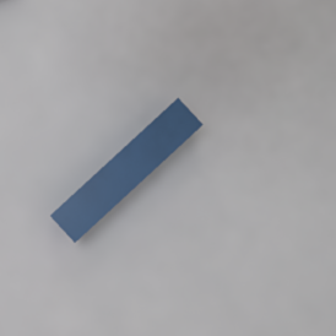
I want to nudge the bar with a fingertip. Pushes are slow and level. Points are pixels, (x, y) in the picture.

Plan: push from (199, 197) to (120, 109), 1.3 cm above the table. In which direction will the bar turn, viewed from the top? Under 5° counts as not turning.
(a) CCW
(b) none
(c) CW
a
